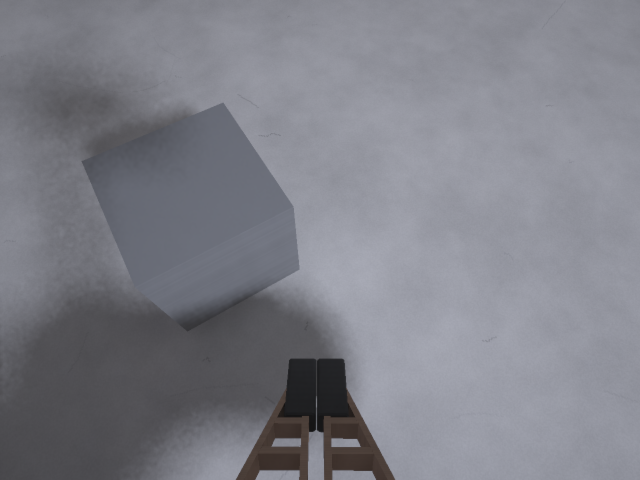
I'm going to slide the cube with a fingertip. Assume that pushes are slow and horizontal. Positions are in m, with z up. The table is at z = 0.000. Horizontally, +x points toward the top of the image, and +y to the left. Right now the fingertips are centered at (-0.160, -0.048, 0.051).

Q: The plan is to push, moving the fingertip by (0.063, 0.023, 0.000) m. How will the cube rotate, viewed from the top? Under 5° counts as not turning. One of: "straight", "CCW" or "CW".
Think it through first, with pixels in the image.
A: The push goes from (316, 366) to (264, 215).
In the image, it goes mostly up.
The center of mass is at (204, 222). Projected to the push's height, it's at (194, 202).
The push's line passes right of the center of mass.
Pushing up, right of the center of mass, turns it counterclockwise.
Answer: CCW
